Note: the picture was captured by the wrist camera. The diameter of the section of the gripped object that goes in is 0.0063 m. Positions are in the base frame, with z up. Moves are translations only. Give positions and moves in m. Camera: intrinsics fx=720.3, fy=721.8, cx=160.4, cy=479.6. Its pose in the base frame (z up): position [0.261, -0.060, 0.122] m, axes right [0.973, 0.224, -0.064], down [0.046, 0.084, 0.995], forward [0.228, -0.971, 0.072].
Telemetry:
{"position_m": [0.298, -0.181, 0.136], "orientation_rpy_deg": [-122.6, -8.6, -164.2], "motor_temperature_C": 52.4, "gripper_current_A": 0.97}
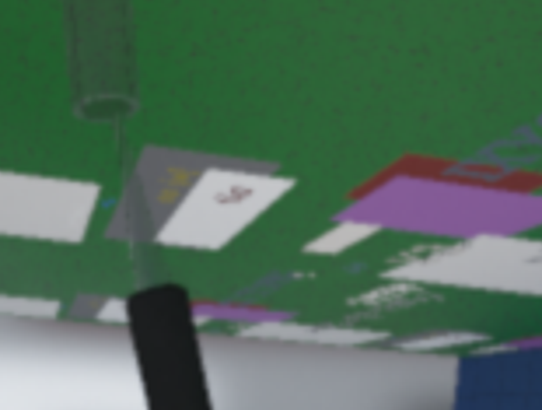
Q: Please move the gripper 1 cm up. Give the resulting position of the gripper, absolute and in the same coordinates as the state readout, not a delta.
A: [0.298, -0.181, 0.146]
